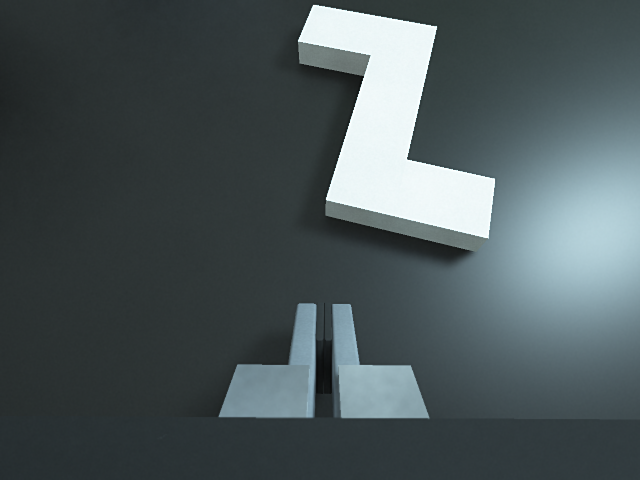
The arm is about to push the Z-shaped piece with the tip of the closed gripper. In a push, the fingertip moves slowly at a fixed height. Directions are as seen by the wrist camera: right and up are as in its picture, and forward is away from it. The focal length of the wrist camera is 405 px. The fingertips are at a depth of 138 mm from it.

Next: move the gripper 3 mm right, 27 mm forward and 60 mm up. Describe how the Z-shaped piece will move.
It slides, and turns clockwise by about 10° (seen from above).
